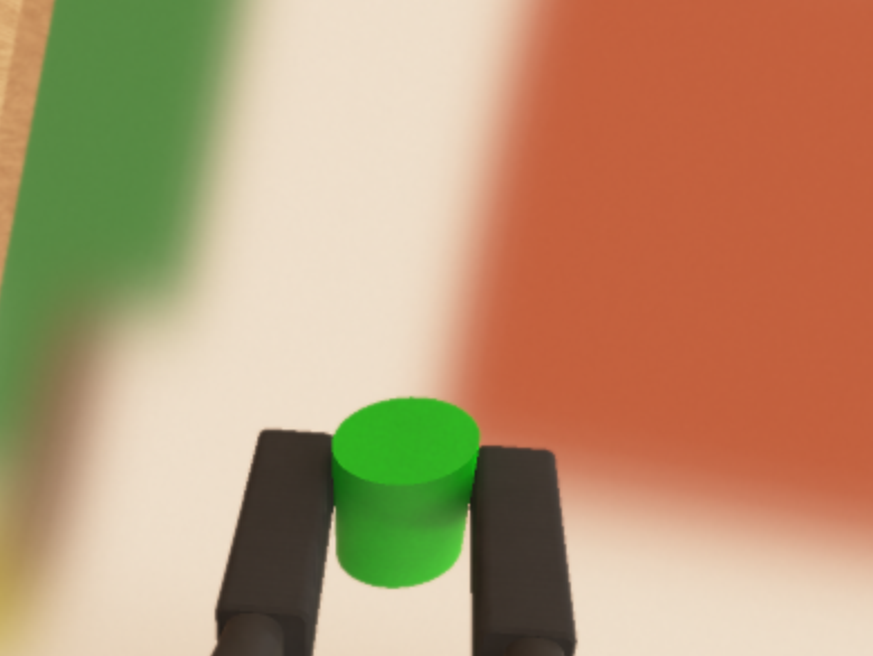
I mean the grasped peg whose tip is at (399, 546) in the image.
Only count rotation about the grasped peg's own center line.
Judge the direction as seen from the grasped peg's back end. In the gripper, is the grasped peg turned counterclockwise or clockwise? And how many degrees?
Counterclockwise, 12.3 degrees
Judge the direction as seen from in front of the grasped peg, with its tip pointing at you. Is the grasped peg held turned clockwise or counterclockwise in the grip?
Clockwise
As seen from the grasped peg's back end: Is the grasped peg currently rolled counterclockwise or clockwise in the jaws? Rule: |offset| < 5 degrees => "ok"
Counterclockwise
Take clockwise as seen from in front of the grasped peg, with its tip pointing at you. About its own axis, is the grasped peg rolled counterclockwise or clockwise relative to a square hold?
Clockwise
